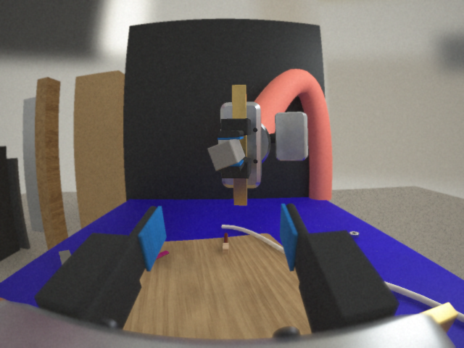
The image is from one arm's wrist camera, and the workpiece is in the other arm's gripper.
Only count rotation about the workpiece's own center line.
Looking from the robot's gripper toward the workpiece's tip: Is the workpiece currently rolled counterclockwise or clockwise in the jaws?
Clockwise

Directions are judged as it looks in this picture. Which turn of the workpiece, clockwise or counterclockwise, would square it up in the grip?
Clockwise

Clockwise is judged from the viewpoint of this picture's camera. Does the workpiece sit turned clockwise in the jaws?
No
